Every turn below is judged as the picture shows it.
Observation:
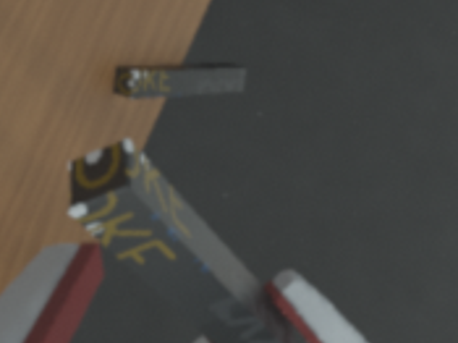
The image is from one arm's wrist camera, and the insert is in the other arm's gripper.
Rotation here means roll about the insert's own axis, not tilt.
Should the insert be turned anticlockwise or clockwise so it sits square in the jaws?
anticlockwise

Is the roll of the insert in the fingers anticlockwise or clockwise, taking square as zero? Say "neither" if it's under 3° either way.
clockwise
